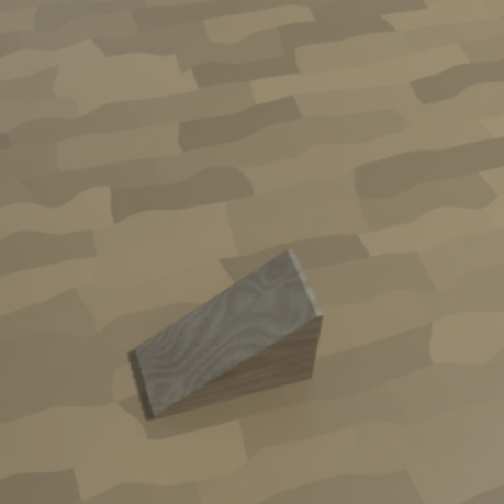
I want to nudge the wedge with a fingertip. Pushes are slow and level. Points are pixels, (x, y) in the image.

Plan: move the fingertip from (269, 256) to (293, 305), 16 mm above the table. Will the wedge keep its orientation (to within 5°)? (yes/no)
no
